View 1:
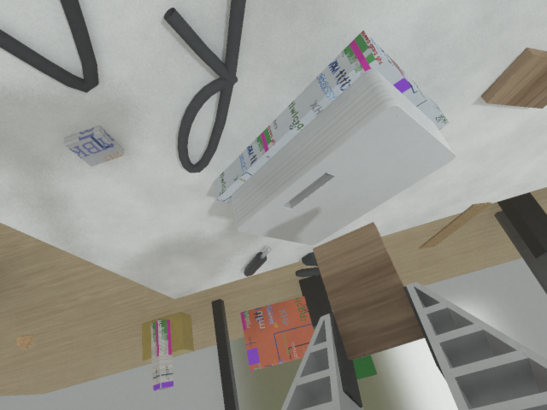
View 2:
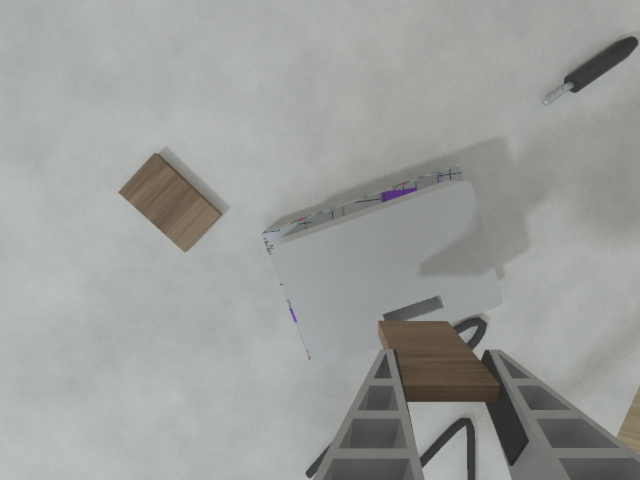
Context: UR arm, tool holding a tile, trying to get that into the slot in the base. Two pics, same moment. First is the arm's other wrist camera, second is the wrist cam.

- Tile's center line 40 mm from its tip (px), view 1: (378, 324)
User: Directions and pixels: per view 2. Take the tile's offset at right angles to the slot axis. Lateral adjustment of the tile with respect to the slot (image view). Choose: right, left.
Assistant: Right
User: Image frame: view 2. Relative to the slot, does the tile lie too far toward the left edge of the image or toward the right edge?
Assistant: It lies too far toward the left edge.
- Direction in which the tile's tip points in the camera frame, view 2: [-0.01, -0.20, 0.98]
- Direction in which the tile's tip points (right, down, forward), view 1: [-0.22, -0.81, 0.54]
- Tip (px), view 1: (344, 237)
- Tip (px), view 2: (412, 327)
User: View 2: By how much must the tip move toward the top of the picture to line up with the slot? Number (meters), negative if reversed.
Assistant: -0.0033
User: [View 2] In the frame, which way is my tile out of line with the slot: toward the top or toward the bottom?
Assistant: top
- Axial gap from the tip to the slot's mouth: 0.0287 m
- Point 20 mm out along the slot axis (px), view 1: (319, 226)
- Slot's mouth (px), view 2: (413, 311)
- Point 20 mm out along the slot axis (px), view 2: (425, 326)
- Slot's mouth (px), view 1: (307, 192)
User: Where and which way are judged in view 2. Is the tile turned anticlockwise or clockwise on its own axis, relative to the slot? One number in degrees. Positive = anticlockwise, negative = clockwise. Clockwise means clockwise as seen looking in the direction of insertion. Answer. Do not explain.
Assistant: -19
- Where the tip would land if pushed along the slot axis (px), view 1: (325, 187)
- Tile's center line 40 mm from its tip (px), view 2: (442, 377)
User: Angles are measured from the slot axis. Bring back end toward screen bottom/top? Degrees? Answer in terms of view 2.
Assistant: Toward screen top, 2°
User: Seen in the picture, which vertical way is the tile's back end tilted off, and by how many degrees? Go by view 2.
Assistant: Down, 2°
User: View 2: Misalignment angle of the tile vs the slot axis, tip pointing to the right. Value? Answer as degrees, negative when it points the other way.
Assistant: +1
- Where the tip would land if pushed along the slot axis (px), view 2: (397, 305)
